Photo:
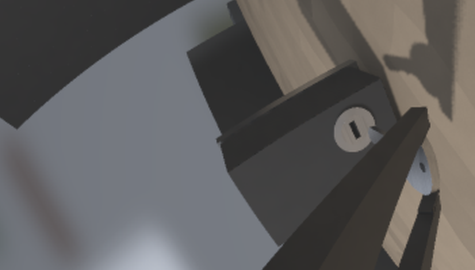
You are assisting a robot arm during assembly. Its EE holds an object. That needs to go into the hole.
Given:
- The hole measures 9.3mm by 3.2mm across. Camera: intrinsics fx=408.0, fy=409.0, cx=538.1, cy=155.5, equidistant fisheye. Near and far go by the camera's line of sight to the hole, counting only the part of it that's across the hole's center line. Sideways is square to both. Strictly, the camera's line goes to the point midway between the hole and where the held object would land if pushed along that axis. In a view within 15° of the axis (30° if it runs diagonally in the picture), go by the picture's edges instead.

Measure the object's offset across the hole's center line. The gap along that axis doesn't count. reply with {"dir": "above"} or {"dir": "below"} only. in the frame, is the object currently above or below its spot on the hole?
{"dir": "above"}

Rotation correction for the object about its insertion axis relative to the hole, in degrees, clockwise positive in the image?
-11

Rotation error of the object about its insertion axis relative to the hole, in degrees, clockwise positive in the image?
+11

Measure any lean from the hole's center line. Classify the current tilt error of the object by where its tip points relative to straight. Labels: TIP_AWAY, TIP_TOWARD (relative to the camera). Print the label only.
TIP_AWAY

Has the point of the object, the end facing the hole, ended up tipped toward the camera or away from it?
Away from it

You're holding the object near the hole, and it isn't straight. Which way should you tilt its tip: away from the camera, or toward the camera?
toward
